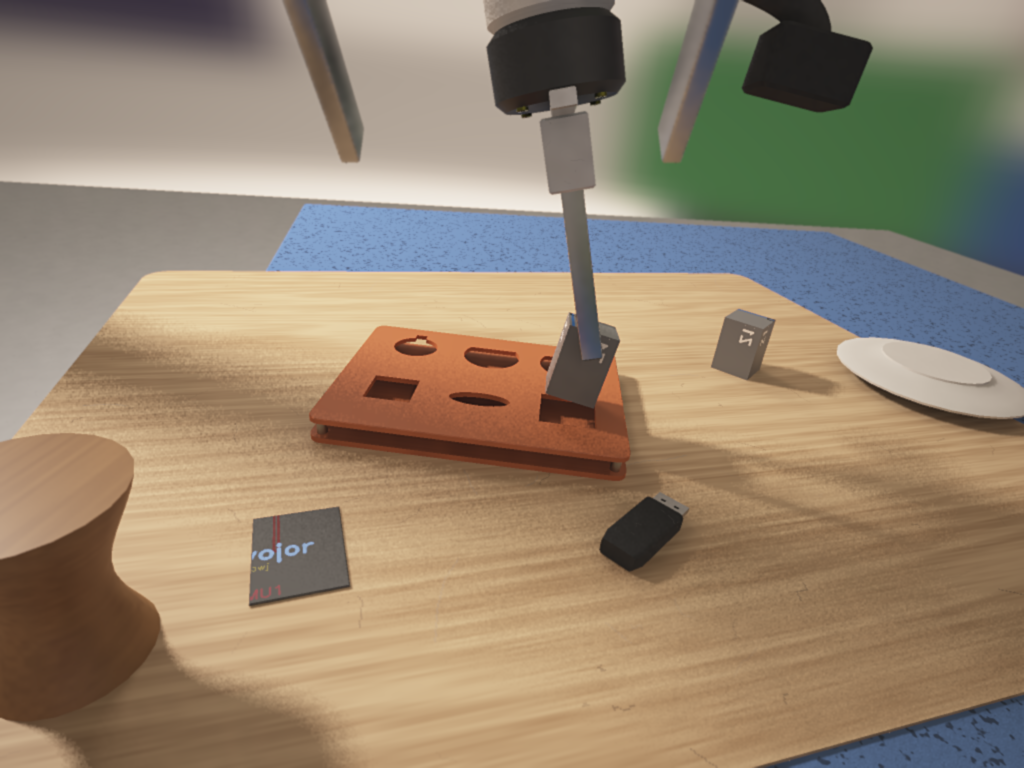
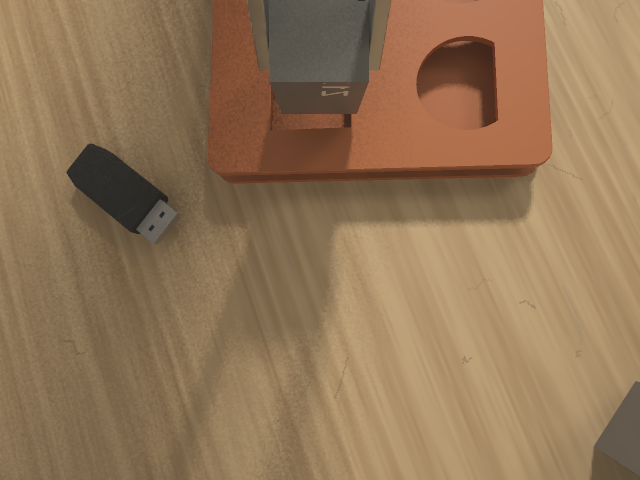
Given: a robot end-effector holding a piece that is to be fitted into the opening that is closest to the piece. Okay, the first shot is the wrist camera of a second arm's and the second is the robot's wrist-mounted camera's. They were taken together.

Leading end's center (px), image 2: x=319, y=75
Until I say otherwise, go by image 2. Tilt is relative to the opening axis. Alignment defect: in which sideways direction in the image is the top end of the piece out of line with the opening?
Right
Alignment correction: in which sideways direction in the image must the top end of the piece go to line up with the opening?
Left
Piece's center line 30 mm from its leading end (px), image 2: x=319, y=40
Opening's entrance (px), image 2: x=310, y=89
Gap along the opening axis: 8.6 mm
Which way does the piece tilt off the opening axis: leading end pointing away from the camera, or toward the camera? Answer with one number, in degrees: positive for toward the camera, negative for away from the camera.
-13
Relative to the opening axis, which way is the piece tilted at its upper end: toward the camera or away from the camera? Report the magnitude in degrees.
Toward, 13°
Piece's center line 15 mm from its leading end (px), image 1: x=579, y=364
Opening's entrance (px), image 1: x=567, y=410
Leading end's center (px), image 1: x=569, y=391
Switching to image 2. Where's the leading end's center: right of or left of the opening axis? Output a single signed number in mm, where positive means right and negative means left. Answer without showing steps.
4.0
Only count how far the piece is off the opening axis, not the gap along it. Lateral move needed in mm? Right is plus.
-4.0 mm
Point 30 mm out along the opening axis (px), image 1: x=576, y=356
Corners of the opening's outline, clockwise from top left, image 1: x=541, y=393, x=594, y=400, x=596, y=428, x=538, y=421
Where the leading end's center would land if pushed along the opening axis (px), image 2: x=322, y=88
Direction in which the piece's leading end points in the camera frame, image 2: [0.00, -0.06, 1.00]
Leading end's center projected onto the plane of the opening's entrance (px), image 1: x=566, y=406
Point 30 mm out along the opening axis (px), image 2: x=296, y=40
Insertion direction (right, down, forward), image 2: [0.12, 0.13, 0.98]
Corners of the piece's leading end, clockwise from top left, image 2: x=281, y=36, x=357, y=36, x=356, y=114, x=281, y=114
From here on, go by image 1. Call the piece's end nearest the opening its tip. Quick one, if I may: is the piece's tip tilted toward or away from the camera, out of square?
Toward
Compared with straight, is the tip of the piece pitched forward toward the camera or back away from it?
The tip is pitched forward toward the camera.
